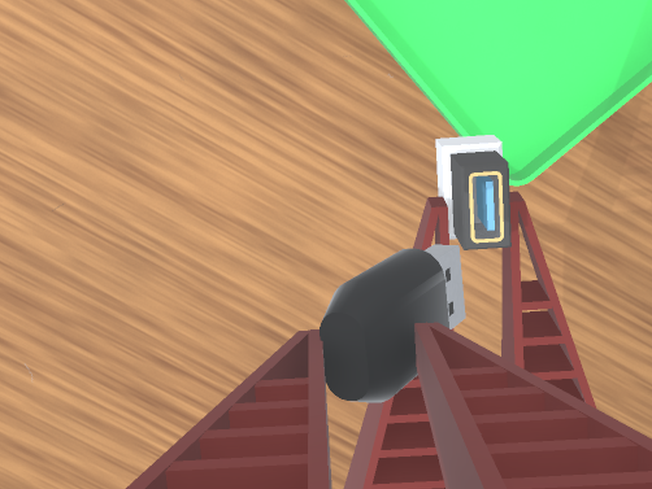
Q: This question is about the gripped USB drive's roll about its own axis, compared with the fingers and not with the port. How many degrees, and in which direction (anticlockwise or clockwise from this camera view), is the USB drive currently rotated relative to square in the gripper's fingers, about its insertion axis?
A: 2°, anticlockwise

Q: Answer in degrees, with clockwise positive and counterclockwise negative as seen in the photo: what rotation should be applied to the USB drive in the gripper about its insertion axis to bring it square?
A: +2°

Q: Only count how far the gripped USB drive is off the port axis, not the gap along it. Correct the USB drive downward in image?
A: No

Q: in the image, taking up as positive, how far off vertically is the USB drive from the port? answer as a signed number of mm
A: -4.5 mm

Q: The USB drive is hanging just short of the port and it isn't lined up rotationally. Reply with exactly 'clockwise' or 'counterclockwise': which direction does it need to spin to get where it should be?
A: clockwise

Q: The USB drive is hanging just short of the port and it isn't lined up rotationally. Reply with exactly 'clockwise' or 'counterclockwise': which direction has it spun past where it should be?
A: counterclockwise

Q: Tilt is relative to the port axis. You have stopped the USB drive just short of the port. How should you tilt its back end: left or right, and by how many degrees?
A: Right, 30°

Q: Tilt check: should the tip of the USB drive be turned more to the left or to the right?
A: left

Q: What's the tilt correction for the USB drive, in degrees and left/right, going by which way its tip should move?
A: 30° left

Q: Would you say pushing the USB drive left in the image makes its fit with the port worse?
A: Yes
